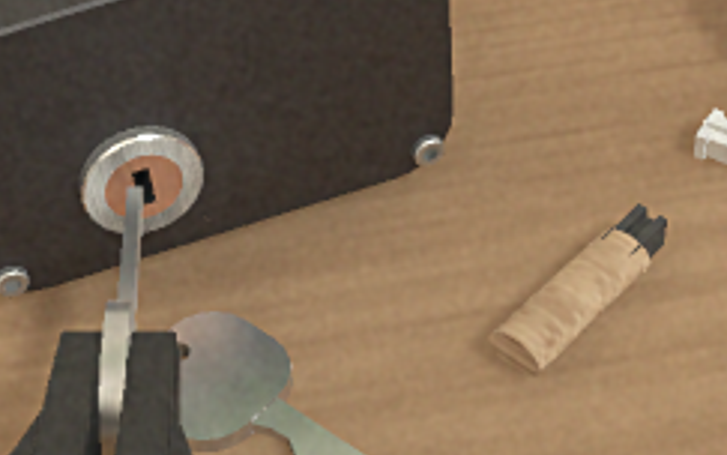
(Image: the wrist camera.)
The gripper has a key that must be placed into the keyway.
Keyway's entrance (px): (144, 187)
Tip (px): (136, 193)
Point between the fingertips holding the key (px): (120, 386)
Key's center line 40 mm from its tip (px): (122, 373)
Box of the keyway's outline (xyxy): [131, 167, 156, 206]
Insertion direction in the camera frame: [-0.29, -0.69, 0.66]
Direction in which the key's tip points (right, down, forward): [0.00, -0.67, 0.74]
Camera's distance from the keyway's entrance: 21.3 cm
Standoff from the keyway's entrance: 2.3 mm
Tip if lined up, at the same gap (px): (147, 196)
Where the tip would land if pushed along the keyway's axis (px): (132, 184)

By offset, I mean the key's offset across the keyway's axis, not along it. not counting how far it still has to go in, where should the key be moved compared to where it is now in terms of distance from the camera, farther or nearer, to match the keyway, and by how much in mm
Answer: farther, 1.4 mm

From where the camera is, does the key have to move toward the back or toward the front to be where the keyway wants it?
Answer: back

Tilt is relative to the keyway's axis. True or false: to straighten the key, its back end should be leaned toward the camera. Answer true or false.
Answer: false

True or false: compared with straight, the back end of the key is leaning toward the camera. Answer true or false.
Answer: true

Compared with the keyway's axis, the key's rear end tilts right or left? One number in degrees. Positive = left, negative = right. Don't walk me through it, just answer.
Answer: 15.4

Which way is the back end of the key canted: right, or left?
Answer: It's canted left.
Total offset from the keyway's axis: 2.1 mm
